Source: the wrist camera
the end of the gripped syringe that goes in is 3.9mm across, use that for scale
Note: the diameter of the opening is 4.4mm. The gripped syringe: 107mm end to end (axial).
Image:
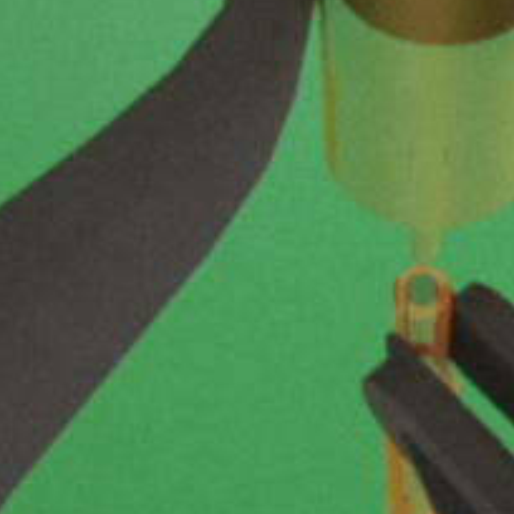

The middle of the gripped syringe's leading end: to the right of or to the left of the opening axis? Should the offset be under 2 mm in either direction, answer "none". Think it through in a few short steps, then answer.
Tip at (422, 250), opening at (421, 289)
Gap along the axis ≈ 13.8 mm
Pushed straight in, it lands at (422, 302)
Its miss has a component of 0.7 px to the right
Scale that way ≈ 8.23 px/mm
Offset = 0.7 / 8.23 = 0.1 mm
Final answer: none

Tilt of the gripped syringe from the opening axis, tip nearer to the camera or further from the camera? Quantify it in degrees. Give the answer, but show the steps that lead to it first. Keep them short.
Tip at (422, 250)
30 mm back along its center line: (432, 86)
If it were straight, that would be at (423, 107)
The difference has a component of 20.7 px further from the camera
At about 8.91 px/mm, that's 20.7 / 8.91 = 2.3 mm
Its tail end leans asin(2.3 / 30) = 4° that way, so its tip points nearer to the camera
Final answer: Nearer, 4°

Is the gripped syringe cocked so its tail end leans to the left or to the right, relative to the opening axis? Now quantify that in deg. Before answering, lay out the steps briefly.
Tip at (422, 250)
30 mm back along its center line: (432, 86)
If it were straight, that would be at (423, 107)
The difference has a component of 9.0 px to the right
At about 10.48 px/mm, that's 9.0 / 10.48 = 0.9 mm
Its tail end leans asin(0.9 / 30) = 2° that way, so its tip points to the left
Final answer: Right, 2°

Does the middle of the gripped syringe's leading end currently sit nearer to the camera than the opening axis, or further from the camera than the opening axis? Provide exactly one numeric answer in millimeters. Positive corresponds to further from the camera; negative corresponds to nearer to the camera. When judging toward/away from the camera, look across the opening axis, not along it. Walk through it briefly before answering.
Tip at (422, 250), opening at (421, 289)
Gap along the axis ≈ 13.8 mm
Pushed straight in, it lands at (422, 302)
Its miss has a component of 13.0 px nearer to the camera
Scale that way ≈ 7.85 px/mm
Offset = 13.0 / 7.85 = 1.7 mm
Final answer: -1.7

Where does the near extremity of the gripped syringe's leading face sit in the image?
(422, 262)

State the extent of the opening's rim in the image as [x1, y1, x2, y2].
[403, 272, 439, 306]

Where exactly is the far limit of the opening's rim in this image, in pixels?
(421, 272)

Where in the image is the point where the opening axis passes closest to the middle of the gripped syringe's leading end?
(421, 237)

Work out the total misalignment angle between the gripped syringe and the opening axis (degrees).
5°
